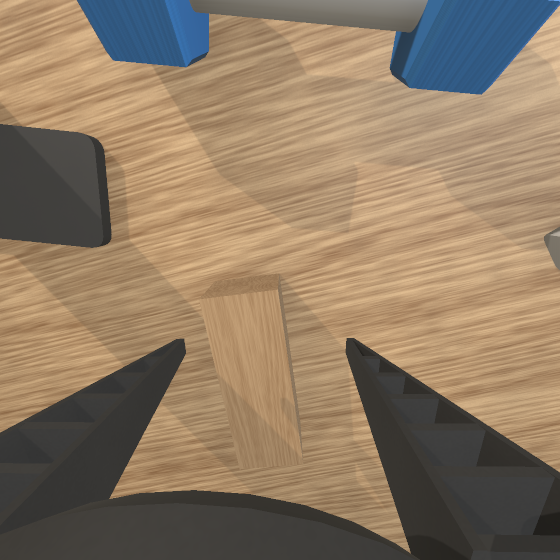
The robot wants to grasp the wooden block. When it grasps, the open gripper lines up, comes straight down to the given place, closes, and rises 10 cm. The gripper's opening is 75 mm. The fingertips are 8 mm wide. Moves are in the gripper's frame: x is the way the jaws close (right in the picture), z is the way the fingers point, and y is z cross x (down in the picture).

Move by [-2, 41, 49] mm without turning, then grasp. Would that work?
Yes.

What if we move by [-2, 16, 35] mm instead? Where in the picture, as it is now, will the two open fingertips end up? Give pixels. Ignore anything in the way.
[205, 338] and [328, 337]

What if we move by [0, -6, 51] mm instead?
[213, 295] and [328, 294]
